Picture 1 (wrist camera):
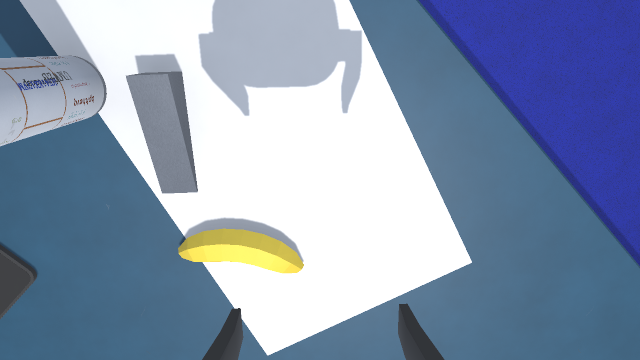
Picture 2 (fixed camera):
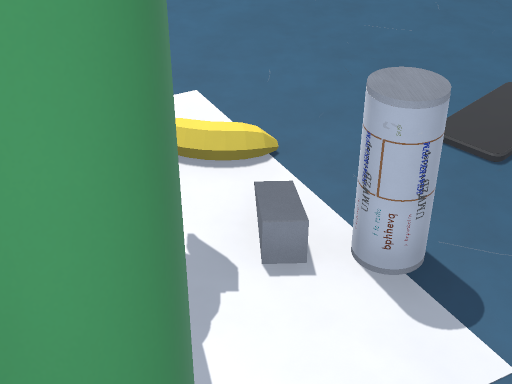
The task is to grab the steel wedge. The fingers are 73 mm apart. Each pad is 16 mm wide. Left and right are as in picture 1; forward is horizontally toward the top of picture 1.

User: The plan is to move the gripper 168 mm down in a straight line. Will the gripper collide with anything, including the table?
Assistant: No.
